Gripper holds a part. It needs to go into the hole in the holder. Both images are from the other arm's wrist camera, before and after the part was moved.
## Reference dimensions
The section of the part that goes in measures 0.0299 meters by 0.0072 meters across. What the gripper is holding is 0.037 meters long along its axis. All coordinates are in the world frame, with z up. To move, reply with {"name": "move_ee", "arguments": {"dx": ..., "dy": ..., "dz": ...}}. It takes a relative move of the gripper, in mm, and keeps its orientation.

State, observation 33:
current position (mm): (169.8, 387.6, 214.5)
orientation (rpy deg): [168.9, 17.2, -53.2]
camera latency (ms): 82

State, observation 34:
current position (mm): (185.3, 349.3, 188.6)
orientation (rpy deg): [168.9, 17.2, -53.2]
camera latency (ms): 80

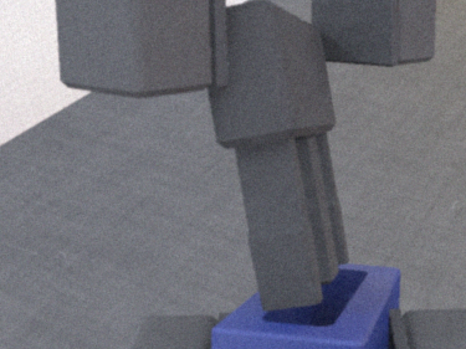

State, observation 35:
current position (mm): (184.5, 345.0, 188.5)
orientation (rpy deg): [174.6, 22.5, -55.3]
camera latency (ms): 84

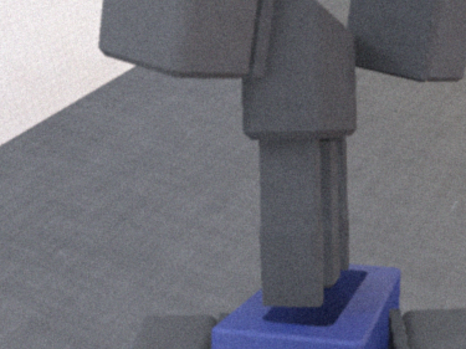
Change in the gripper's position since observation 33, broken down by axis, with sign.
(14.7, -42.6, -26.0)
